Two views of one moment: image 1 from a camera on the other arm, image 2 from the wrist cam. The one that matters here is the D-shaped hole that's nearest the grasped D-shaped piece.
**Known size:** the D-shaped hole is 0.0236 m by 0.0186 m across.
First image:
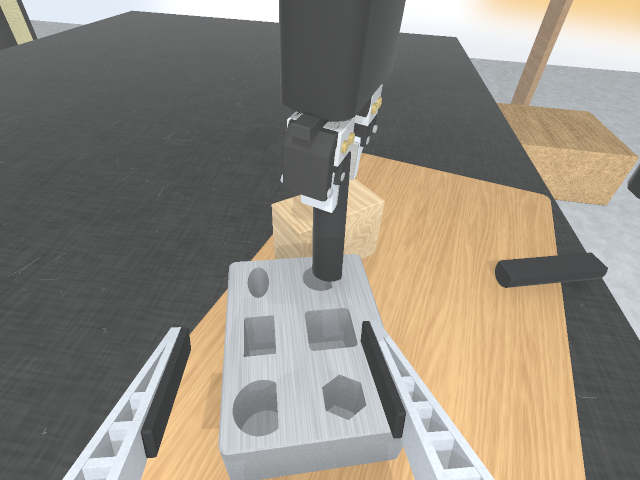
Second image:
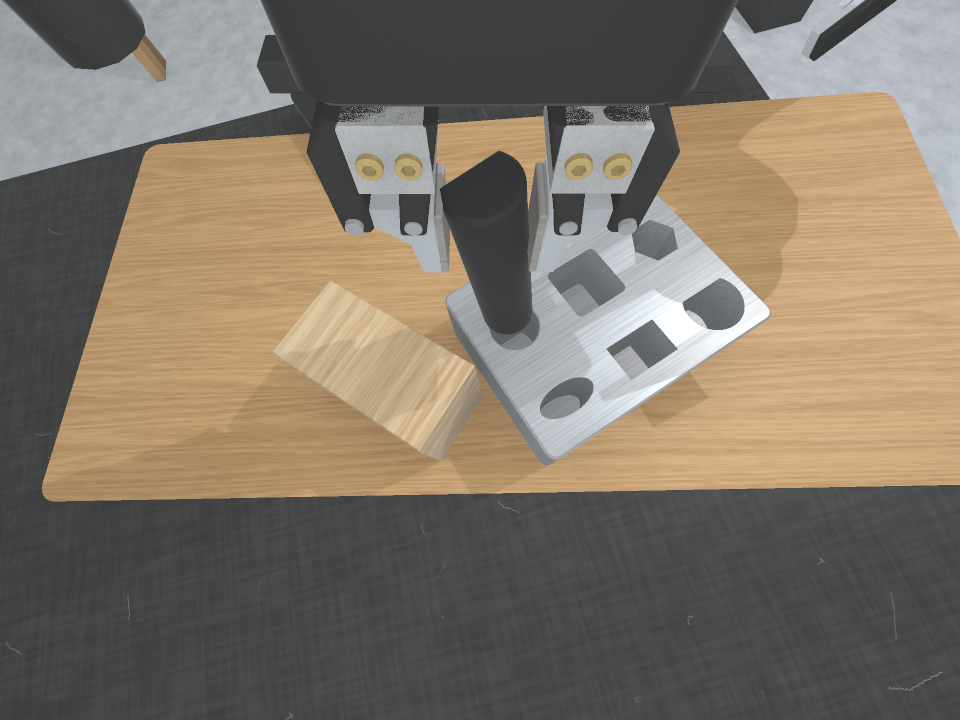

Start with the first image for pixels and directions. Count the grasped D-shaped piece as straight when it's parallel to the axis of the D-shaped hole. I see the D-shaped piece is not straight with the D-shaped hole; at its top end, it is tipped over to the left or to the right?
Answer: It is tipped to the left.
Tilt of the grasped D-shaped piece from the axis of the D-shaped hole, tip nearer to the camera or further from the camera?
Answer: nearer
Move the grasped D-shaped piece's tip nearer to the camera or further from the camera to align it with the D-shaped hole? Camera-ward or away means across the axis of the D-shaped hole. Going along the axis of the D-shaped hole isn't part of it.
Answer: nearer
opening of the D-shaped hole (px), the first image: (320, 277)
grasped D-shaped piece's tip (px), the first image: (329, 271)
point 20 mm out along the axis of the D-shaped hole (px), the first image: (321, 256)
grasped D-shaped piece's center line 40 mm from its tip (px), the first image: (331, 222)
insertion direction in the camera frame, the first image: [-0.04, 0.76, 0.65]
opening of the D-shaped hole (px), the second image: (514, 325)
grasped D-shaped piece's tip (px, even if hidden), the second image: (507, 311)
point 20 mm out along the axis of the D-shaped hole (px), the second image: (515, 307)
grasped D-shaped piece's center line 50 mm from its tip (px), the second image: (496, 259)
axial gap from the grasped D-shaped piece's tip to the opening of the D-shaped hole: 5 mm
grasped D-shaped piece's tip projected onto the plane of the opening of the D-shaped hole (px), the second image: (507, 316)
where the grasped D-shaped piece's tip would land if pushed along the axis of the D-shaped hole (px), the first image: (328, 276)
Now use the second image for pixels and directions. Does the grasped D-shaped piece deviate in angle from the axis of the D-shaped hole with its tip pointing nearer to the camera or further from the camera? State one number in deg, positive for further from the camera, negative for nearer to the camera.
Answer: 3.4
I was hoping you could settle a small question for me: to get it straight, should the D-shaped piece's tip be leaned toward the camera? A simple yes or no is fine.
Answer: Yes
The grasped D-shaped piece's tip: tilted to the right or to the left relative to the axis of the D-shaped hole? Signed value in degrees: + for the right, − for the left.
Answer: 4.2
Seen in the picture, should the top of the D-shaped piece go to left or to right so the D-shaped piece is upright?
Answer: right
